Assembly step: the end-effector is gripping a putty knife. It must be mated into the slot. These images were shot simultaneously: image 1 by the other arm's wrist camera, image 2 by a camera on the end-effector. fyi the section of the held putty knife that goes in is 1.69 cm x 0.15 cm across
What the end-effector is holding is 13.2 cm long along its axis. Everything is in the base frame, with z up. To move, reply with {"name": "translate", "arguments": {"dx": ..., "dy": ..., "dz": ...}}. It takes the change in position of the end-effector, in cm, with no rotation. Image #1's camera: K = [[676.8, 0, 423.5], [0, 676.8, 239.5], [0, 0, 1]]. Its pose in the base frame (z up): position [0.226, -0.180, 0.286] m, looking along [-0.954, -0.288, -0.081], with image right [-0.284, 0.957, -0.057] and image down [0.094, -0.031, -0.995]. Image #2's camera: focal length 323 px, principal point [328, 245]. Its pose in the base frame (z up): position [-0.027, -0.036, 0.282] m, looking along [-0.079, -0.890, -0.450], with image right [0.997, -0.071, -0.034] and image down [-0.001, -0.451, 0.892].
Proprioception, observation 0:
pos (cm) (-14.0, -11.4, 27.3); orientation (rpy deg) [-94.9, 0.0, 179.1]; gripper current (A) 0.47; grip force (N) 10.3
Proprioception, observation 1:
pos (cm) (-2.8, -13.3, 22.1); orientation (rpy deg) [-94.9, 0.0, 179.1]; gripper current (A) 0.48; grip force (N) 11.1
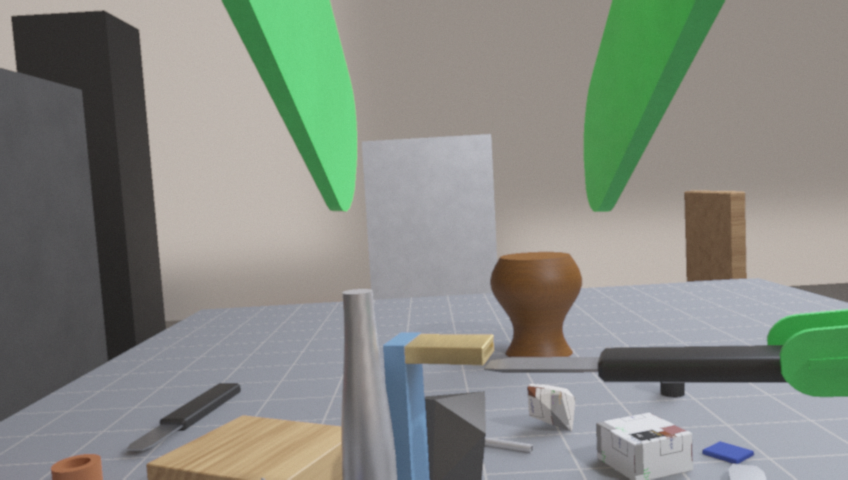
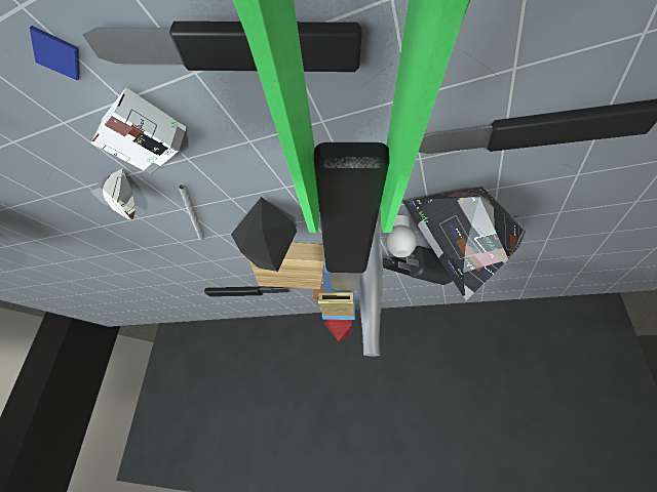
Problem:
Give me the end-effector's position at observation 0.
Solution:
(-14.0, -11.4, 27.3)
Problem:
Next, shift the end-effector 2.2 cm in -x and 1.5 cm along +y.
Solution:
{"name": "translate", "arguments": {"dx": -2.2, "dy": 1.5, "dz": 0.0}}
